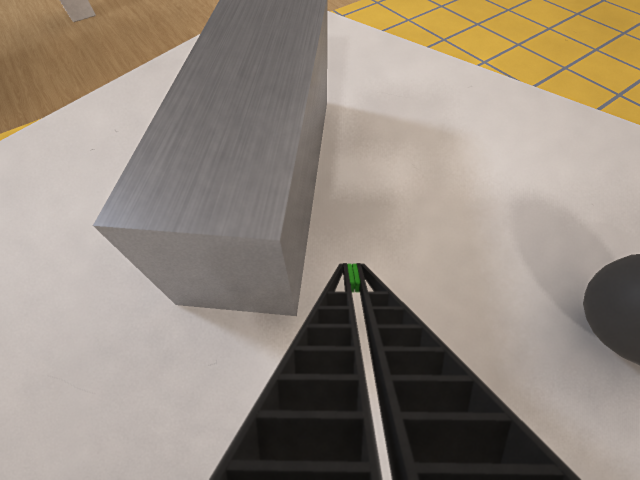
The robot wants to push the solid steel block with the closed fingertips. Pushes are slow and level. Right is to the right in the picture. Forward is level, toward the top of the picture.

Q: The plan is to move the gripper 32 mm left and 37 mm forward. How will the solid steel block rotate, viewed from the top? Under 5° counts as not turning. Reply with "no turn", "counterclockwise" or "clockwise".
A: clockwise

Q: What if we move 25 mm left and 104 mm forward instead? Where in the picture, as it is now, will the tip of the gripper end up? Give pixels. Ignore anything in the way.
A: (297, 102)

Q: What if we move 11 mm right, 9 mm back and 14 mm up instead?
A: (386, 272)

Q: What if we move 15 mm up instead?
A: (354, 249)

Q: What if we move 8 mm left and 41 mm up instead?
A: (332, 202)
